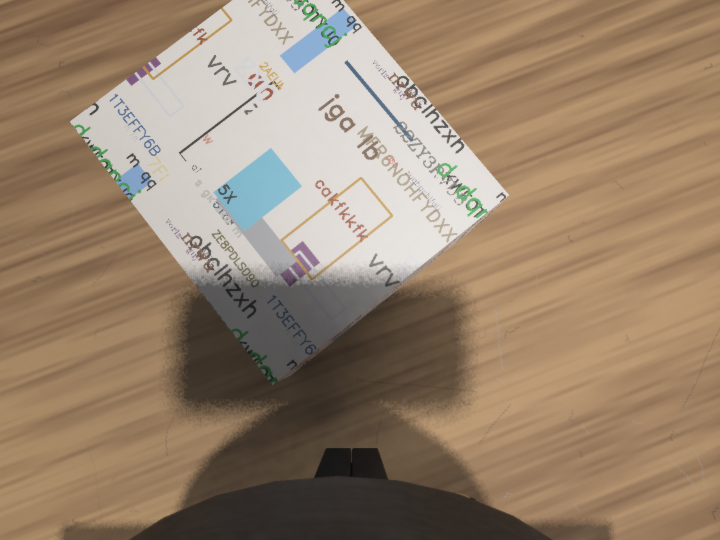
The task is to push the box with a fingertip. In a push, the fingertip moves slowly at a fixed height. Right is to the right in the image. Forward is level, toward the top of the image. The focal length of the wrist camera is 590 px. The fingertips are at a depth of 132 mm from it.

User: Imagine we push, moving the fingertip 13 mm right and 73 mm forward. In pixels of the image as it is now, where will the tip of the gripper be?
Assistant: (405, 149)

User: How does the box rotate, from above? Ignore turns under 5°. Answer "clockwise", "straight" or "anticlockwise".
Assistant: anticlockwise
